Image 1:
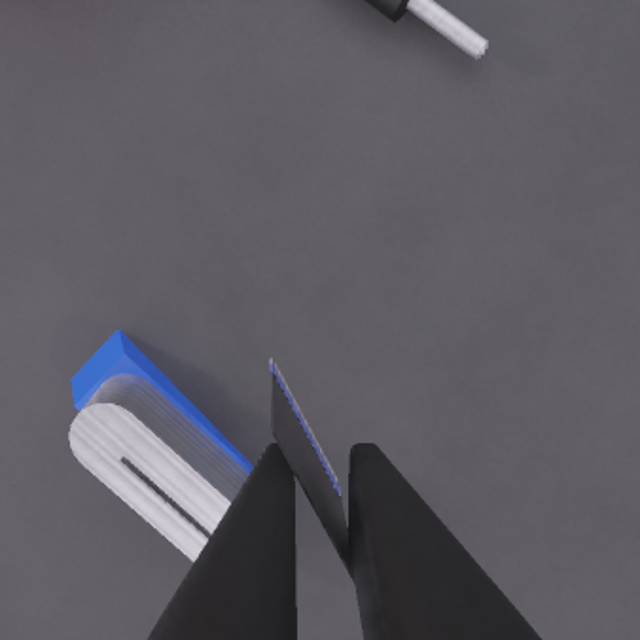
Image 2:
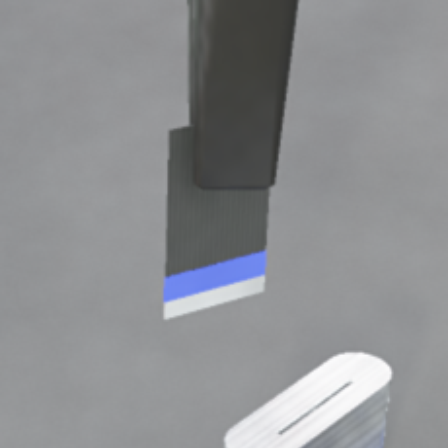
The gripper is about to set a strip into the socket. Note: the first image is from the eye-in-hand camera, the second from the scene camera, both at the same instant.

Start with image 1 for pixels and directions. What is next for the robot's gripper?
Roll the strip 18° anticlockwise, as seen from its back end. Shift the strip 21.3 mm to the left and 23.4 mm further from the camera. Then push it straight in.

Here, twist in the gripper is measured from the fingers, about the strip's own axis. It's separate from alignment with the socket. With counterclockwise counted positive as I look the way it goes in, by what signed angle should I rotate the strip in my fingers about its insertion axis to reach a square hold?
-27°

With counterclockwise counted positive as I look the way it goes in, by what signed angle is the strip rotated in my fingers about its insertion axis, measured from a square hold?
27°

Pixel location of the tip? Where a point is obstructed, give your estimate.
(304, 420)

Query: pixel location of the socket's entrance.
(172, 503)

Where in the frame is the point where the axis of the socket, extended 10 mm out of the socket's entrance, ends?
(165, 523)

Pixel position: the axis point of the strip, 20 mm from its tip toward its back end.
(309, 456)

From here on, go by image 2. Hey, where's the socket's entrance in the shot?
(316, 405)

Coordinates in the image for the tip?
(214, 304)

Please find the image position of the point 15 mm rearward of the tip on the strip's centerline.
(217, 242)

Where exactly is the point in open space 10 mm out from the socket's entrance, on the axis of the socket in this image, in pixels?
(319, 365)

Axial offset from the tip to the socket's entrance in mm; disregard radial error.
9.4 mm

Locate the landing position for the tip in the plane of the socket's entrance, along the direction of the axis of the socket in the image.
(212, 341)

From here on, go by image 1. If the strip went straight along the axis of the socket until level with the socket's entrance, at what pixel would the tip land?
(303, 406)
